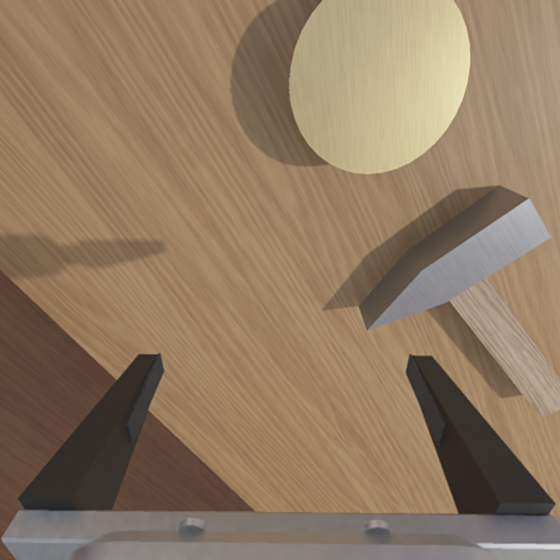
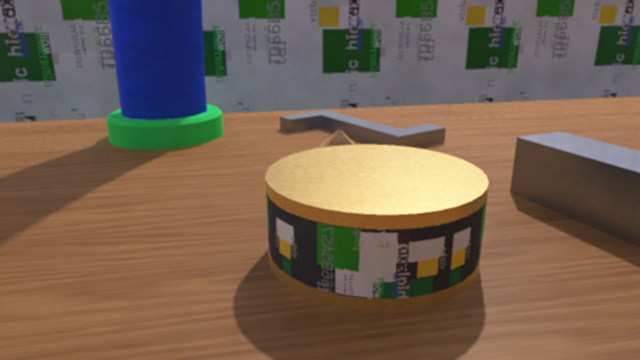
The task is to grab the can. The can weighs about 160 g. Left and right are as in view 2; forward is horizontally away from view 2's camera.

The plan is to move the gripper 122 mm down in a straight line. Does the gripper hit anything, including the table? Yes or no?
No
